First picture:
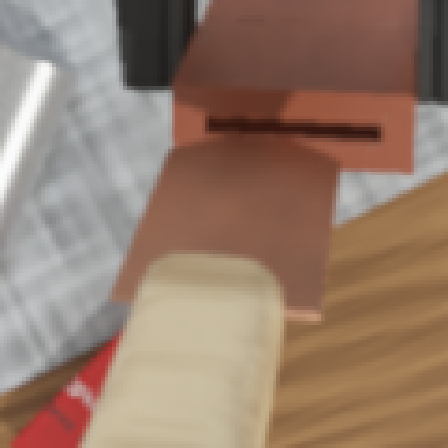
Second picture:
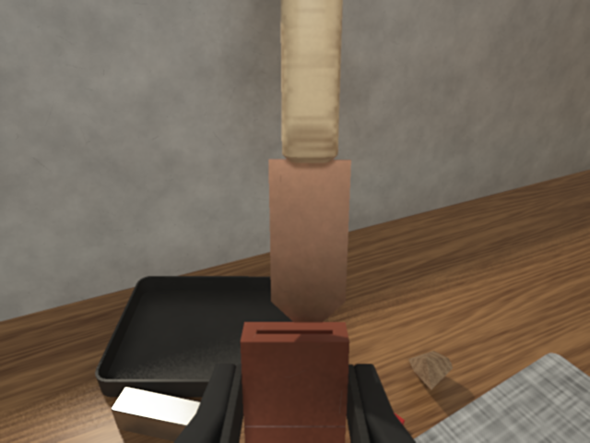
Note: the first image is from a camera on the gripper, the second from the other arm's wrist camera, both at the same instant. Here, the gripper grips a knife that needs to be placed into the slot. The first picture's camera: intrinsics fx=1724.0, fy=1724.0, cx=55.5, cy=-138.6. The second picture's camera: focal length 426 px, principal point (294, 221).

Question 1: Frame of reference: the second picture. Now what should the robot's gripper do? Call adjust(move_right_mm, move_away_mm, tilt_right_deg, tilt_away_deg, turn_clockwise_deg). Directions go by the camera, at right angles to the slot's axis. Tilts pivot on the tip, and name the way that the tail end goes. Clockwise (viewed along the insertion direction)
adjust(-4.4, -0.4, 0, 0, -1)
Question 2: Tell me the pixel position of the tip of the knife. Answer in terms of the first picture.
(259, 138)
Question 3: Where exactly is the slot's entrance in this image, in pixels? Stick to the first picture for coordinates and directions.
(291, 129)
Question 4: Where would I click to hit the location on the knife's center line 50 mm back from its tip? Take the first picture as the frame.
(219, 287)
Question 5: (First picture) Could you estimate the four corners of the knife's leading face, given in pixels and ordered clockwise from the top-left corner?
(227, 134), (292, 138), (292, 142), (227, 137)
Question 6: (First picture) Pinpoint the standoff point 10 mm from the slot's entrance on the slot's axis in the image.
(286, 153)
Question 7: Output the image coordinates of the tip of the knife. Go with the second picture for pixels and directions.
(308, 322)
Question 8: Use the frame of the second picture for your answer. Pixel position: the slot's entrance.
(294, 331)
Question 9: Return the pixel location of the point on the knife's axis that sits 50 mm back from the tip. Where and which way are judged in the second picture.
(309, 177)
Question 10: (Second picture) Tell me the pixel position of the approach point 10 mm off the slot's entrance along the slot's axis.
(294, 305)
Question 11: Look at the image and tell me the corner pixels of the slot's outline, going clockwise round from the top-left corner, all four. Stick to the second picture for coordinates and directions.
(257, 329), (332, 329), (333, 333), (256, 333)
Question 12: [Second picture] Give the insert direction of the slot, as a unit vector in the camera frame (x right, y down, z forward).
[0.00, 0.95, 0.31]
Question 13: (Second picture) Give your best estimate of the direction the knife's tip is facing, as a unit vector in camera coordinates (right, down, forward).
[0.00, 0.95, 0.31]
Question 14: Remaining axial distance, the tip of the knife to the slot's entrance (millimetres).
3.6 mm
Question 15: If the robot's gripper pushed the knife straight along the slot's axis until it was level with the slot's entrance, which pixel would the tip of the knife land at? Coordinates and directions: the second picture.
(307, 331)
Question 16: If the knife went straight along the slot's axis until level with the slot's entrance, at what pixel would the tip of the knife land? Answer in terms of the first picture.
(262, 129)
